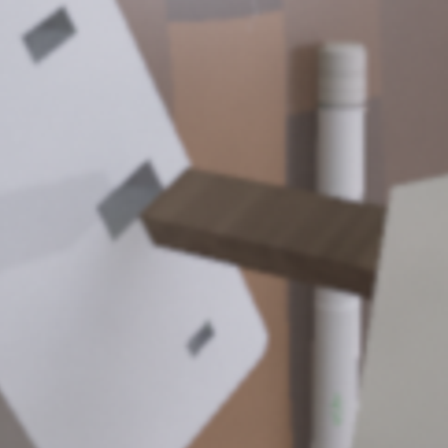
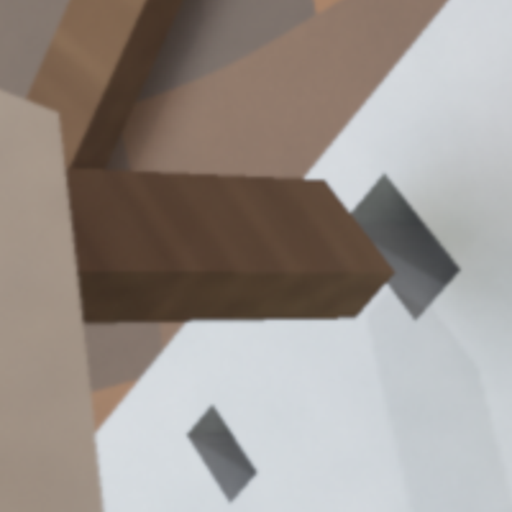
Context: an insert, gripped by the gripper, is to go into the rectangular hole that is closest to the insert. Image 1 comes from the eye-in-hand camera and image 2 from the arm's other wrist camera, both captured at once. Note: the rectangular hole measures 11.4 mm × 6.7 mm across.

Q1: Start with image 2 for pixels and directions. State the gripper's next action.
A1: It's lined up and straight, so guide it straight in.
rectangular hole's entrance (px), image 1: [131, 199]
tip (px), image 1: [168, 205]
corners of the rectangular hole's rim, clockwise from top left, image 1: [94, 207], [149, 156], [165, 191], [113, 242]
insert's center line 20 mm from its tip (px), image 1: [276, 229]
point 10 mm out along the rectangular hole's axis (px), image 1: [181, 210]
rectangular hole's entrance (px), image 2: [399, 246]
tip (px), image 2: [342, 248]
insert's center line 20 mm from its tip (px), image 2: [183, 246]
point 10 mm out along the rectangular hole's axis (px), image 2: [326, 245]
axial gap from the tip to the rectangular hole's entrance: 7.7 mm
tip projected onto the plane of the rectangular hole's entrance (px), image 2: [397, 249]
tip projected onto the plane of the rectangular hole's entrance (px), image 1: [130, 197]
